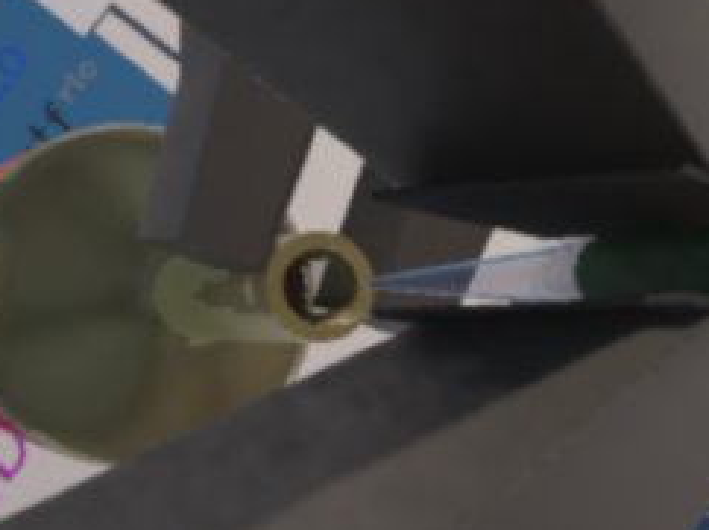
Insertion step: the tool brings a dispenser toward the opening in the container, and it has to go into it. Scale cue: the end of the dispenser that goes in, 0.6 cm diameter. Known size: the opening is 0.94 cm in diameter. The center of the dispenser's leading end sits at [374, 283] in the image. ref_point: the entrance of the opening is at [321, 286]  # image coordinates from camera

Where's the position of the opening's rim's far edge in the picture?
[358, 284]
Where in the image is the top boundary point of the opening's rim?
[317, 247]
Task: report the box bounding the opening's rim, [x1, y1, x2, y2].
[282, 247, 358, 325]
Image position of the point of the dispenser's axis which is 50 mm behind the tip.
[584, 274]
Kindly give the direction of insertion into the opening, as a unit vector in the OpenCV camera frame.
[-0.55, -0.06, 0.83]
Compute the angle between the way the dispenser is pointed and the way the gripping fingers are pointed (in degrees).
52°
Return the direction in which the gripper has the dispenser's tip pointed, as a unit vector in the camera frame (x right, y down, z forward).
[-0.55, -0.06, 0.83]
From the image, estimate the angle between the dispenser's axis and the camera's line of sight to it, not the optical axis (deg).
21°
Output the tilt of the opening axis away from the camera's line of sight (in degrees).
19°
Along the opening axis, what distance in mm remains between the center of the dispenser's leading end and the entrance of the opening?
14.7 mm
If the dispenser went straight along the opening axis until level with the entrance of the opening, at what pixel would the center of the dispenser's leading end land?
[330, 286]
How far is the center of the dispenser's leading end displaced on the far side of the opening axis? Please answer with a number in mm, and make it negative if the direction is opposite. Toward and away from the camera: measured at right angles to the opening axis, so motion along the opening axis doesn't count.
1.2
